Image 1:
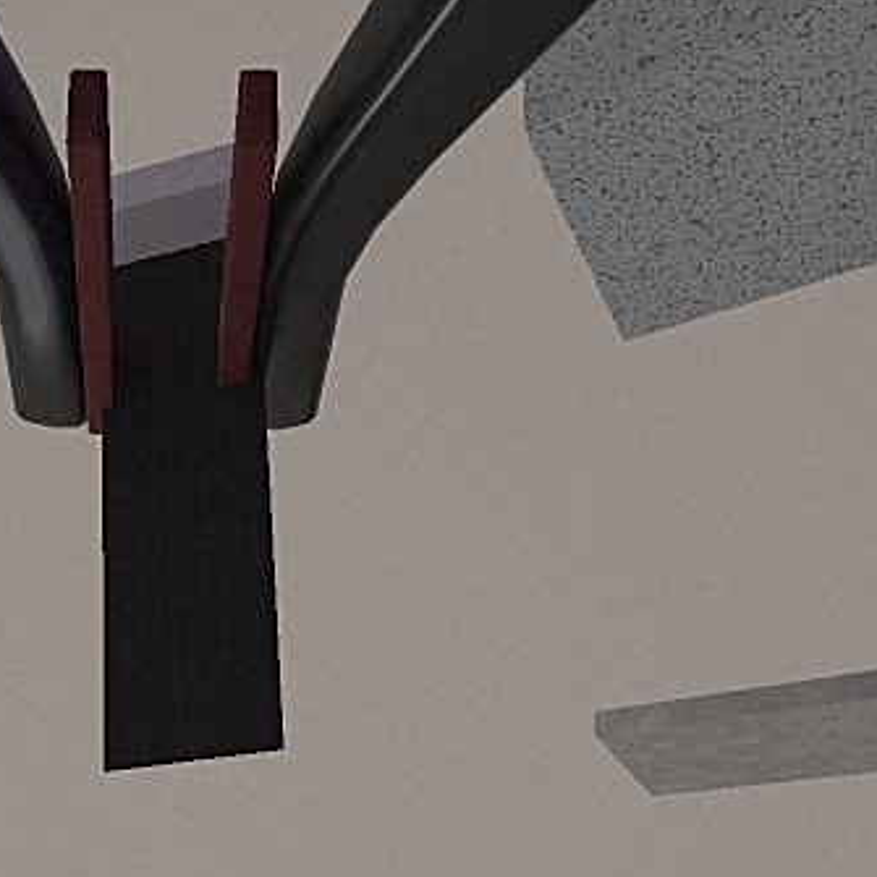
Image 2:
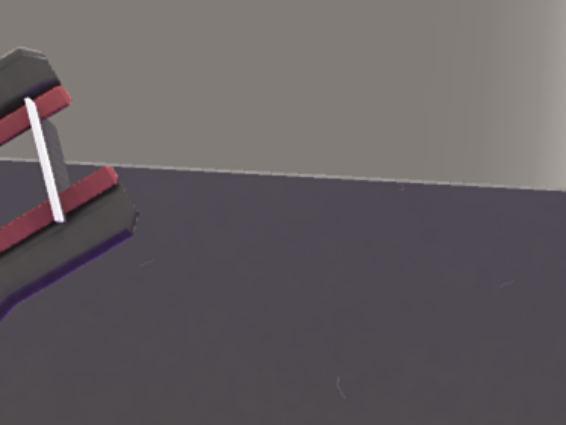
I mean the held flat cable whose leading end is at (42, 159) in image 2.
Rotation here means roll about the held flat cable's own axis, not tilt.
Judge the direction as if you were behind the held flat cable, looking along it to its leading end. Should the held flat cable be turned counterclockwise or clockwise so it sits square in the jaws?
Clockwise
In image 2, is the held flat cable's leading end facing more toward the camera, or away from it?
Toward
